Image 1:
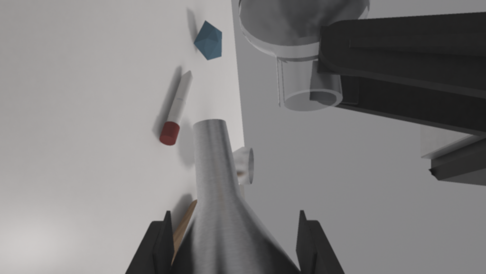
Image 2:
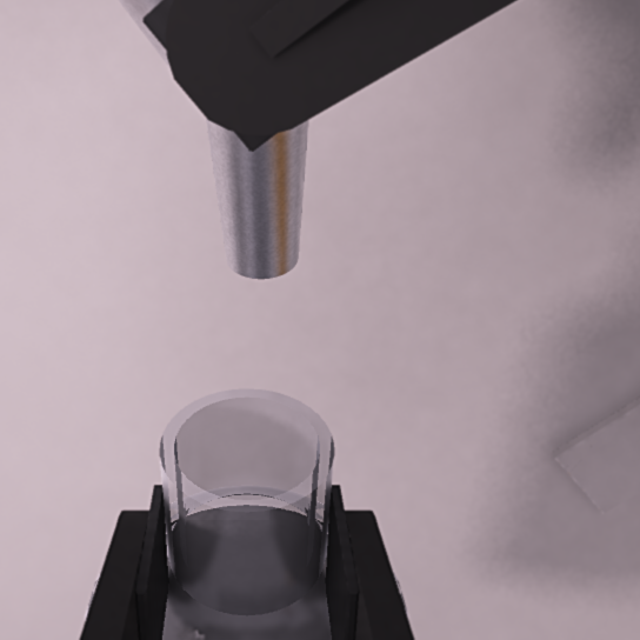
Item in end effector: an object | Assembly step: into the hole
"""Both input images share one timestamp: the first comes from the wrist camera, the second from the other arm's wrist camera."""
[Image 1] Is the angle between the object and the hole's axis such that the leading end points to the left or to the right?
Left
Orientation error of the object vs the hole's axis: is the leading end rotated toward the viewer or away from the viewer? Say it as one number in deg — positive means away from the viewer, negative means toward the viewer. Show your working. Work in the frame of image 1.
If it were straight, the object would be seen about 72° from end-on
It's seen about 73° from end-on
Its rear end leans 73 - 72 = 1° away from the viewer, so its leading end points toward the viewer
Answer: -1
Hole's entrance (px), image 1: (310, 102)
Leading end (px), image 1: (209, 124)
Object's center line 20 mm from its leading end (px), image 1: (218, 187)
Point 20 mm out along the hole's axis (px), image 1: (315, 163)
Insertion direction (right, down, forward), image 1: [-0.02, -0.96, 0.27]
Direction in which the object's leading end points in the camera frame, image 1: [-0.16, -0.96, 0.24]
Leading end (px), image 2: (262, 256)
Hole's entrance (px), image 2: (247, 444)
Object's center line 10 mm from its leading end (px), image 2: (260, 198)
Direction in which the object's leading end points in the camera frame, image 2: [0.04, 0.76, 0.65]
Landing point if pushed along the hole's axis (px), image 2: (261, 294)
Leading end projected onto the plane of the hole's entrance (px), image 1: (209, 105)
